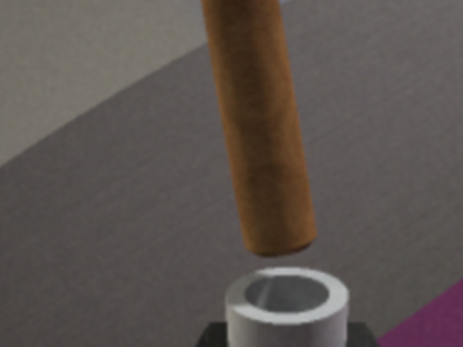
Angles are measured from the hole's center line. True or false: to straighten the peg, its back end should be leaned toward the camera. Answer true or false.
true
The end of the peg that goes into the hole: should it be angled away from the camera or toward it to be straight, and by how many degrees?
Away from the camera, 6°
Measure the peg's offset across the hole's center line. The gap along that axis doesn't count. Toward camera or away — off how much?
5 mm away from the camera.
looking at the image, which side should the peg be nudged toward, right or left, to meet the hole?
right
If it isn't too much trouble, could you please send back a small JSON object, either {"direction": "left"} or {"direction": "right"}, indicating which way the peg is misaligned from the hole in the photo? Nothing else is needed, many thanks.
{"direction": "left"}
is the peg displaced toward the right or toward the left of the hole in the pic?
toward the left
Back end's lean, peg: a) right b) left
b
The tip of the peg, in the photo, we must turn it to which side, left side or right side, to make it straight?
left
